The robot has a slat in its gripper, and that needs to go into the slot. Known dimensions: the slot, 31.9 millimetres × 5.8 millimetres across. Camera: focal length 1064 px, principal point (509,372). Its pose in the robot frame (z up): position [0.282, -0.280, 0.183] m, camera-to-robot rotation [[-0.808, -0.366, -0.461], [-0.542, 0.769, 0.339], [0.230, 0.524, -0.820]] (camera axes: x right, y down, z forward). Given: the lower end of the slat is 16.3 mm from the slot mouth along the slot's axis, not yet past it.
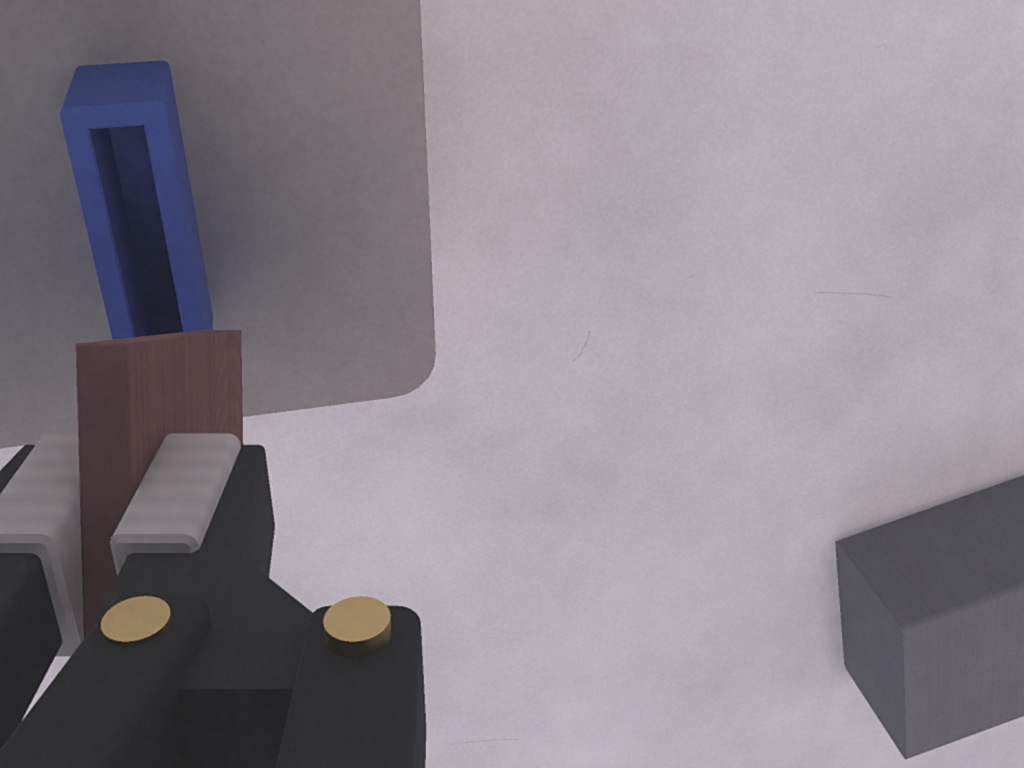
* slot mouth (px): (142,255)
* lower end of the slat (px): (225,457)
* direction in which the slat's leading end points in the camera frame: [0.00, -0.07, 1.00]
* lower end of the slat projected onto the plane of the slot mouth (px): (224,384)
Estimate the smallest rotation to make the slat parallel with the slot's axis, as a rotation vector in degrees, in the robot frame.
[-17, -26, 0]
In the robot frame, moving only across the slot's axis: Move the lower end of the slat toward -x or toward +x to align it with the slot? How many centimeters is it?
1.65 cm +x
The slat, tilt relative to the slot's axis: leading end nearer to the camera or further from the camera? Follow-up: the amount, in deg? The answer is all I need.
27° further
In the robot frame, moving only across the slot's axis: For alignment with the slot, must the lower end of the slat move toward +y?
no
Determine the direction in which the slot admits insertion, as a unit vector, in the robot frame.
[0.00, 0.00, -1.00]
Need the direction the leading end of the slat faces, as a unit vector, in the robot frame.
[-0.43, 0.28, -0.85]
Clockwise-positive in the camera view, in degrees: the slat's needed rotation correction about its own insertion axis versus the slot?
-3°
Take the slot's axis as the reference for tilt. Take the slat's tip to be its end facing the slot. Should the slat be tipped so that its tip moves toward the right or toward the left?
Its tip should move toward the left.
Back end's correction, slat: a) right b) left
a
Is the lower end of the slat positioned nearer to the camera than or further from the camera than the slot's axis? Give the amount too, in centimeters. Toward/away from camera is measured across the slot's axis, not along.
1.78 cm further
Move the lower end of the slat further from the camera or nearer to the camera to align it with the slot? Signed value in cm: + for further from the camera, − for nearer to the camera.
-1.78
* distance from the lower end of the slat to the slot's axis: 2.07 cm
